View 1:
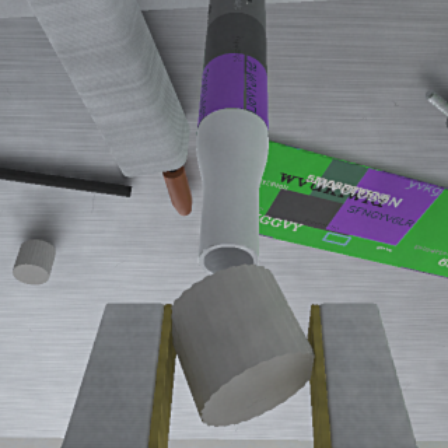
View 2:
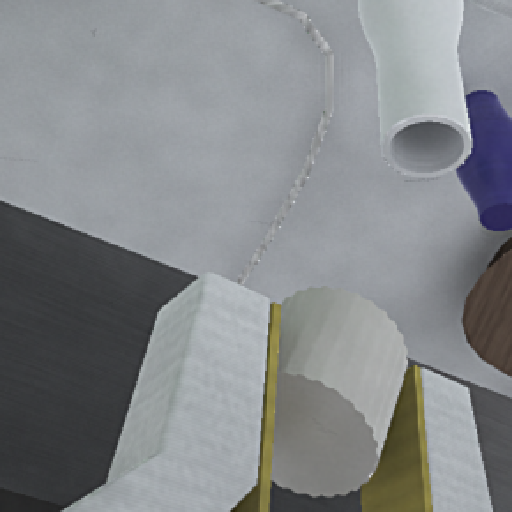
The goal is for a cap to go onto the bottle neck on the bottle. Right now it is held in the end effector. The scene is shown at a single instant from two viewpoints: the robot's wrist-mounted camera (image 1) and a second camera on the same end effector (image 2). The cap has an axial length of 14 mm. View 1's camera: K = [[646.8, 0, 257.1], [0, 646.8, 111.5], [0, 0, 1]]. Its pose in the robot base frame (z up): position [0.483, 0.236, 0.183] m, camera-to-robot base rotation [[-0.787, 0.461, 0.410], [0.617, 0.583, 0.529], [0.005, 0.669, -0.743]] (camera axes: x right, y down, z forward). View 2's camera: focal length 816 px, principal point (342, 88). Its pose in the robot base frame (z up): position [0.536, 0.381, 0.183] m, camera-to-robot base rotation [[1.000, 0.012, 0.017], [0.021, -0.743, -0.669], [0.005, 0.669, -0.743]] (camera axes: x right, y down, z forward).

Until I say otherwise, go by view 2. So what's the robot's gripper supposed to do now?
Tilt the cap's rear end 15 deg right and 19 deg farther from the camera, pivoting on its leading end. Move the cap 11.6 mm right and 12.5 mm closer to the camera. Then push it straight on.
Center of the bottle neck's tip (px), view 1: (228, 261)
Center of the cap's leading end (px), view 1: (221, 301)
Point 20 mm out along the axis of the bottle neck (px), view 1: (225, 369)
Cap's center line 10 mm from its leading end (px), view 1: (249, 365)
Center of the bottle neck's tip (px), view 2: (426, 148)
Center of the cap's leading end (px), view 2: (337, 345)
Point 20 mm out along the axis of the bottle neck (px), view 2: (442, 288)
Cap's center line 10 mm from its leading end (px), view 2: (310, 410)
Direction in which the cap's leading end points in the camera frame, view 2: [0.28, -0.40, 0.87]
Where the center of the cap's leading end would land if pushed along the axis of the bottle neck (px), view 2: (337, 217)
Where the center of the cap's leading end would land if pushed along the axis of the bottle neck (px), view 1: (225, 200)

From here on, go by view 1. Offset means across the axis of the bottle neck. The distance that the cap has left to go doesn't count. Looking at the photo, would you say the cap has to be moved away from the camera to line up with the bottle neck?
Yes
